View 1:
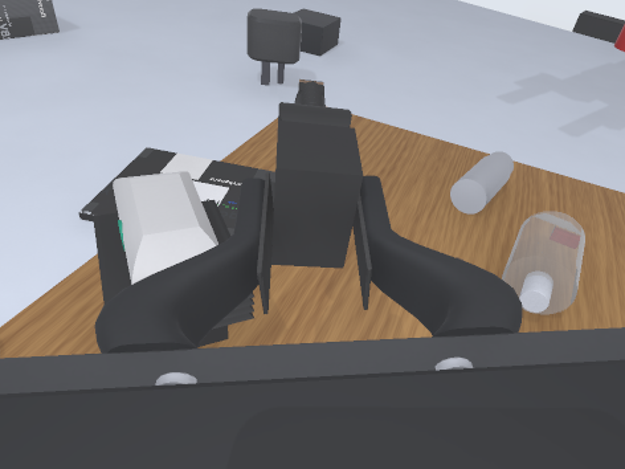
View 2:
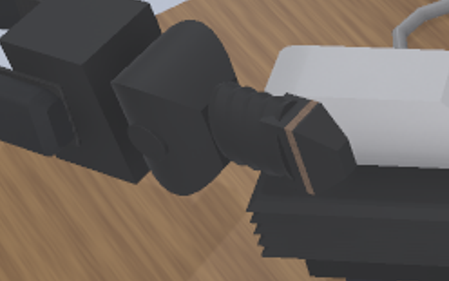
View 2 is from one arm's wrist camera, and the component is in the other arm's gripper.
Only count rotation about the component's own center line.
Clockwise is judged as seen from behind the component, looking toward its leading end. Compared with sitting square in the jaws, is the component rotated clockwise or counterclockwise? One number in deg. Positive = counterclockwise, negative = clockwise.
-7
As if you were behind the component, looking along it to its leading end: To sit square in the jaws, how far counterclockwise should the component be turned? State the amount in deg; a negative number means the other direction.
7
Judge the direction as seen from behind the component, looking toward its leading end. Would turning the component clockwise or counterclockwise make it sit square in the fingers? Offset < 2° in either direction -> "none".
Counterclockwise
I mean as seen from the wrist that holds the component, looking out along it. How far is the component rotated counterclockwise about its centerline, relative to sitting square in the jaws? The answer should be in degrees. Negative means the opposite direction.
-7
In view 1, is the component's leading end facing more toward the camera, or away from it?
Away
